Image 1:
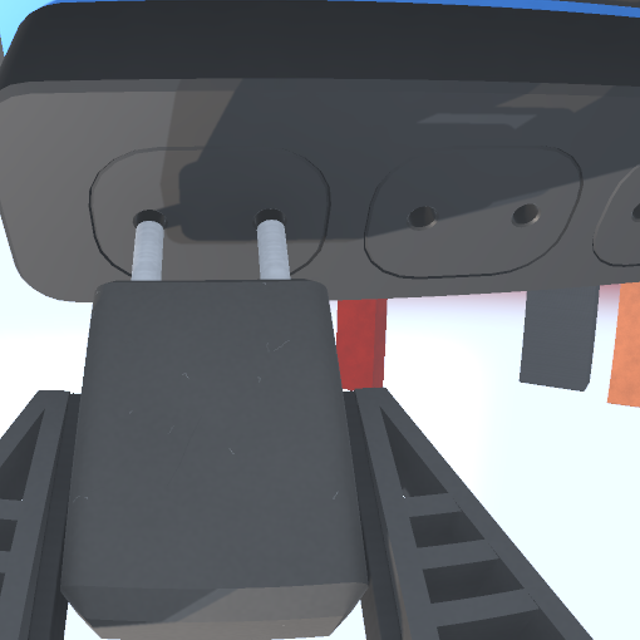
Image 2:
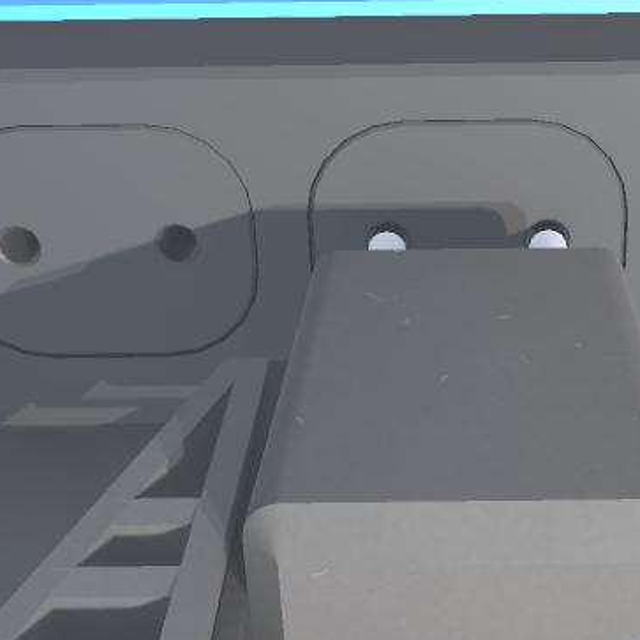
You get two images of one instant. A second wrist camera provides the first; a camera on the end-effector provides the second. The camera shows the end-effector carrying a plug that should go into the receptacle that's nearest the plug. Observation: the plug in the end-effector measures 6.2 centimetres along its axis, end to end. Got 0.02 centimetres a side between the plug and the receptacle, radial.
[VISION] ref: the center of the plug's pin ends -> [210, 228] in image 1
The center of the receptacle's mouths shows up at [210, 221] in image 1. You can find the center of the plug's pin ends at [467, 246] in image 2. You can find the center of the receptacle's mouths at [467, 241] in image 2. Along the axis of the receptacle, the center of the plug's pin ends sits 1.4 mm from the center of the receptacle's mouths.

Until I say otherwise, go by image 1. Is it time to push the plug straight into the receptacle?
Yes. It's lined up and straight, so push it straight in.
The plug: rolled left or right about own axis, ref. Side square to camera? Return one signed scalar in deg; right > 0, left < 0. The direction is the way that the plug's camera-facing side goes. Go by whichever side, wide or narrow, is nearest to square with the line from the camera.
0
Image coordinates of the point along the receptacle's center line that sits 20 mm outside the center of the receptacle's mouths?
[210, 322]
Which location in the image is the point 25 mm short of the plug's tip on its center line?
[211, 360]
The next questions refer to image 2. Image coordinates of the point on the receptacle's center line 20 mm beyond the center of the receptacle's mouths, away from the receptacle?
[469, 321]
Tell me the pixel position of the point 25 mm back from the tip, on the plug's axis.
[469, 353]
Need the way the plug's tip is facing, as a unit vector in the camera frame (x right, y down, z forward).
[0.00, -0.36, 0.93]
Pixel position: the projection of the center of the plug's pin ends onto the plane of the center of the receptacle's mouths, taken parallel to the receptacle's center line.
[467, 241]
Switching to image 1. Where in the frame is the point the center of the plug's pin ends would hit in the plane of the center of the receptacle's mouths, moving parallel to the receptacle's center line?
[210, 221]
